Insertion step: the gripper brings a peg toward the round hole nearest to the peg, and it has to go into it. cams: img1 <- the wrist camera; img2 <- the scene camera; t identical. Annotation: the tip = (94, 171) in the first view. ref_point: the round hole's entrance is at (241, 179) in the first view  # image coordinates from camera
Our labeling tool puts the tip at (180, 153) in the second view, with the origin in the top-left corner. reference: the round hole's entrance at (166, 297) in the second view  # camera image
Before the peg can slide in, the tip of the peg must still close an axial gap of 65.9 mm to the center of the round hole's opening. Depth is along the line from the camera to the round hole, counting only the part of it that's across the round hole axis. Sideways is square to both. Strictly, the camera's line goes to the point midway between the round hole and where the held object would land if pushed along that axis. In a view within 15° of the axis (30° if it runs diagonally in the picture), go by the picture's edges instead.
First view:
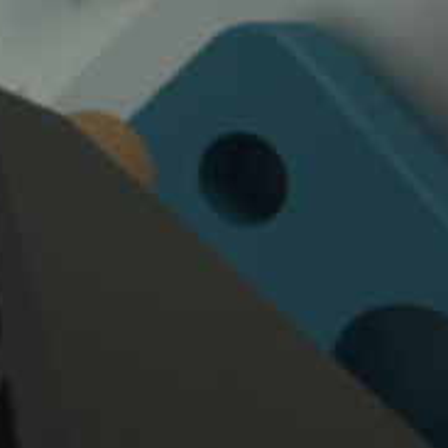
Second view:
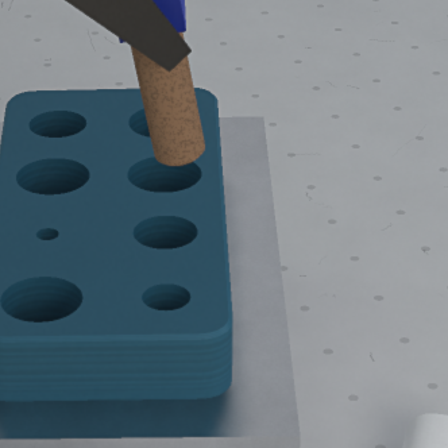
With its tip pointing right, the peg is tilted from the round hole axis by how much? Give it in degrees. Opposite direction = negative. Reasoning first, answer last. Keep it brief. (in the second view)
Tip at (180, 153)
30 mm back along its center line: (165, 80)
If it were straight, that would be at (179, 75)
The difference has a component of 14.6 px left
At about 2.93 px/mm, that's 14.6 / 2.93 = 5.0 mm
Its tail end leans asin(5.0 / 30) = 10° that way, so its tip points right
Final answer: +10
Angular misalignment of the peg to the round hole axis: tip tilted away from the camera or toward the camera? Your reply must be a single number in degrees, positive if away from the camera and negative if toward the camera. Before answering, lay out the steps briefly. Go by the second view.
Tip at (180, 153)
30 mm back along its center line: (165, 80)
If it were straight, that would be at (179, 75)
The difference has a component of 3.6 px toward the camera
At about 1.31 px/mm, that's 3.6 / 1.31 = 2.7 mm
Its tail end leans asin(2.7 / 30) = 5° that way, so its tip points away from the camera
Final answer: +5
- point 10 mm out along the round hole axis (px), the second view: (165, 274)
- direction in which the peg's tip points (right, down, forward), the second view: [0.21, 0.74, 0.64]
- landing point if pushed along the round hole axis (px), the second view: (181, 308)
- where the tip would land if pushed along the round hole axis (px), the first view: (251, 130)
